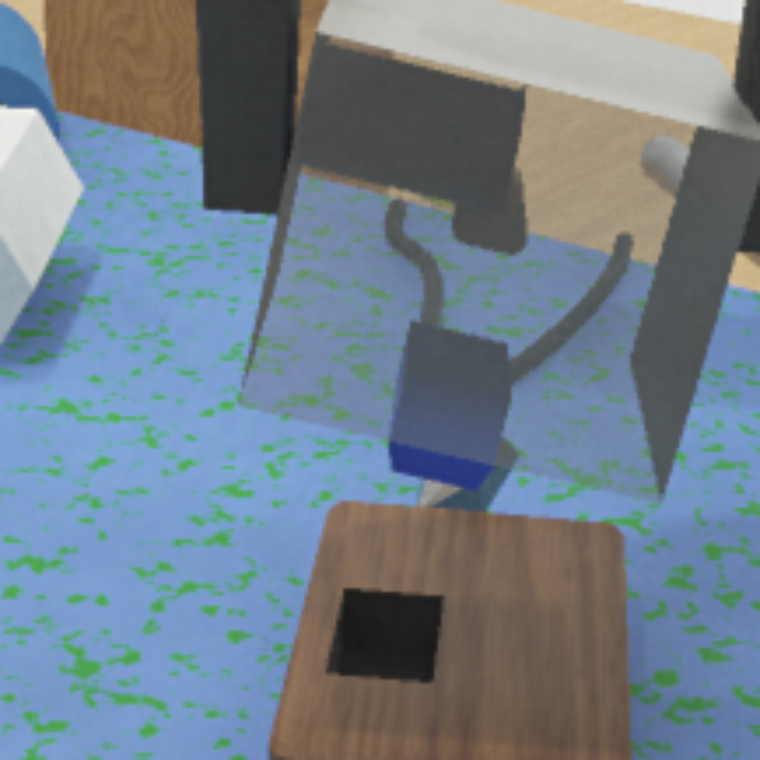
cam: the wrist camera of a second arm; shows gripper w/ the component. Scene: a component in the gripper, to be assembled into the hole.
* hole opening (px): (386, 633)
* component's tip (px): (434, 454)
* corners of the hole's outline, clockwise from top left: (343, 587), (444, 596), (433, 683), (325, 673)
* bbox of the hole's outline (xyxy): [325, 587, 444, 683]
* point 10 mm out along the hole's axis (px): (390, 567)
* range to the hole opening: 30.0 cm
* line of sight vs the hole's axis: 62.1 degrees
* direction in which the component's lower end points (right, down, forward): [-0.23, 0.88, 0.42]
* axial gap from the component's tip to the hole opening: 28.0 mm
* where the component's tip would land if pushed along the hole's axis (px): (421, 645)
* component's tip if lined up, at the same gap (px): (398, 443)
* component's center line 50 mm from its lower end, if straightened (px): (462, 62)

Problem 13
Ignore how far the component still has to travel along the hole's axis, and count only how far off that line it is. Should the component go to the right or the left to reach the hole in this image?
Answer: The left

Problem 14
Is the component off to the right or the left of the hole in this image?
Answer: The right

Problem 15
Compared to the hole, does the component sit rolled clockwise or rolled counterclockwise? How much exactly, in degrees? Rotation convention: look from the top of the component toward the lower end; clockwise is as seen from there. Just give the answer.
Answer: counterclockwise, 2.1 degrees

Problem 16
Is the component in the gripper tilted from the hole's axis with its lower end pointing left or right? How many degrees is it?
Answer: left, 9.6 degrees

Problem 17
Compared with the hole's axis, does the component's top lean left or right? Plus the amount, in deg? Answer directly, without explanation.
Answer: right, 9.6 degrees

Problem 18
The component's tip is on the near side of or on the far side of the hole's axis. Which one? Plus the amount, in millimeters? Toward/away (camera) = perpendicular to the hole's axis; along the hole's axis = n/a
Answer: near side, 2.8 mm

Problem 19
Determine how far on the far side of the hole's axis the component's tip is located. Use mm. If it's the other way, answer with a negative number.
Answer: -2.8

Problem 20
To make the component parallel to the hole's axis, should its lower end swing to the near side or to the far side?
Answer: far side

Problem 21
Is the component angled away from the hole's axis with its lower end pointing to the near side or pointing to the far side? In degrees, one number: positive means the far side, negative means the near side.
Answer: -4.1

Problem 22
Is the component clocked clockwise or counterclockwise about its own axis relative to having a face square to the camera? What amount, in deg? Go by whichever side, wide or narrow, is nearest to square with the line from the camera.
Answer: counterclockwise, 3.7 degrees
